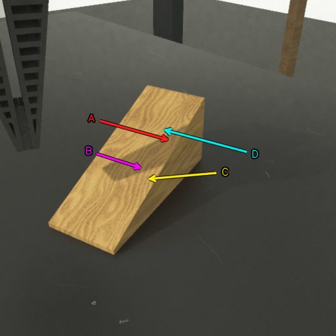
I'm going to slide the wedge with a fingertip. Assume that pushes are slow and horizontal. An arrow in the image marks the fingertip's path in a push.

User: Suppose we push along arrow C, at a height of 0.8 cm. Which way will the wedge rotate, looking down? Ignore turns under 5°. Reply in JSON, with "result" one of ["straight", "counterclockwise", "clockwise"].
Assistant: {"result": "clockwise"}

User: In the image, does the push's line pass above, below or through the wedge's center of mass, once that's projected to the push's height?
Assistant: Below it

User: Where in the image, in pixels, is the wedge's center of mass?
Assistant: (147, 155)

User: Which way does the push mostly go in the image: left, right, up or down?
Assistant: left
